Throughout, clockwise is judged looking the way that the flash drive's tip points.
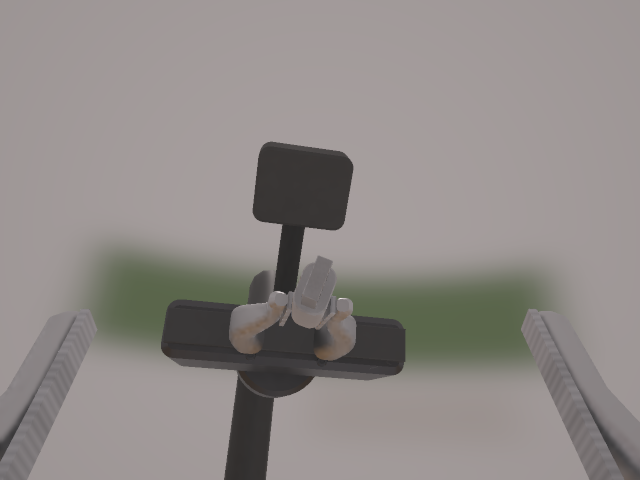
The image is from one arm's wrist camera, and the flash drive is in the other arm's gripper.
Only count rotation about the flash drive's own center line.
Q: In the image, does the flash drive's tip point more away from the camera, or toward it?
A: Toward

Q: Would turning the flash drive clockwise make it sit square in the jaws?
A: Yes
